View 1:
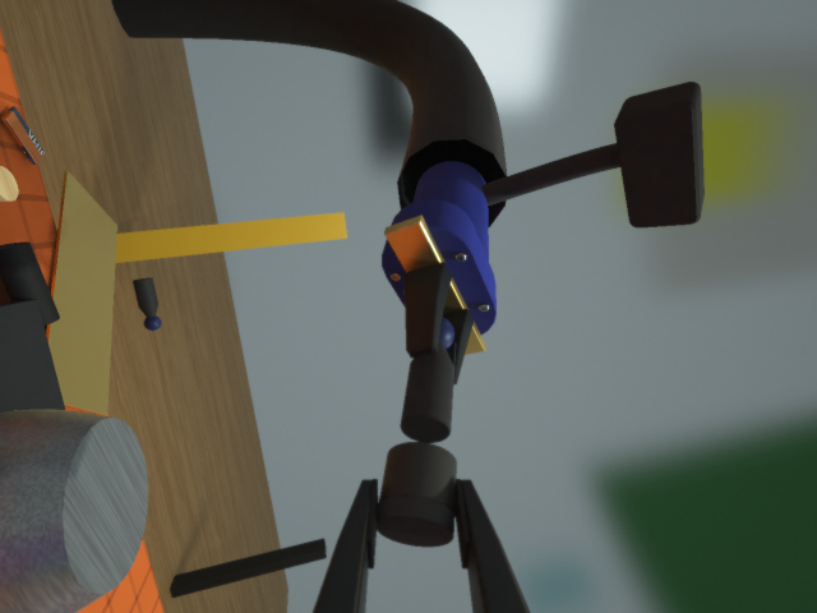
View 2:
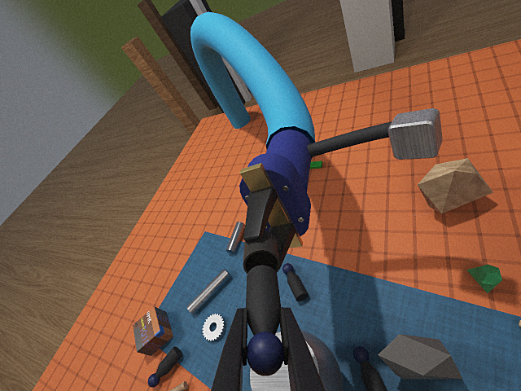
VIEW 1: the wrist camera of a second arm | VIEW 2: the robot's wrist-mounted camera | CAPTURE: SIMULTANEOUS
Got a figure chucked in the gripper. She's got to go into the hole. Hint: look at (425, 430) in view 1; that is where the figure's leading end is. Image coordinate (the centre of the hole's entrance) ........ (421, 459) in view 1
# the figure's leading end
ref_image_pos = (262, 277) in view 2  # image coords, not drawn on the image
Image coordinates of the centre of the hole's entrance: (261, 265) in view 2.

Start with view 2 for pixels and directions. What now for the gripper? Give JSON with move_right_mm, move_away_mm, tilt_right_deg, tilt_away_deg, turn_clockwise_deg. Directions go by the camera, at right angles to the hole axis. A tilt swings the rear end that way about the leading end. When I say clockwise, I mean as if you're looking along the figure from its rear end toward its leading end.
{"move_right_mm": 0.1, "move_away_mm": 0.0, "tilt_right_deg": 0, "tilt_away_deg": 0, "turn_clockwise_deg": 0}

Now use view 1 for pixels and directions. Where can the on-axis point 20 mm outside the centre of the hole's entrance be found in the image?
(427, 410)

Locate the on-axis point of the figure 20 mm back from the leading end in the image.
(430, 386)

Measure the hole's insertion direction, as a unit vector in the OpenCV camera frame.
[-0.13, 0.67, -0.73]

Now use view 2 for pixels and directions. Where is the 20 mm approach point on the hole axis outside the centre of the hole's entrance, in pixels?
(262, 287)

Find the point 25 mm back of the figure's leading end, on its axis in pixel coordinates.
(263, 309)

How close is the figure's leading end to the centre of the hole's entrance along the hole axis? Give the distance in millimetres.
11.3 mm

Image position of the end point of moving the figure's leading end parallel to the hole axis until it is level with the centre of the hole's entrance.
(261, 265)

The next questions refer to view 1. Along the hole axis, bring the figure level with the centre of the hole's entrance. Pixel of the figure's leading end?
(422, 459)
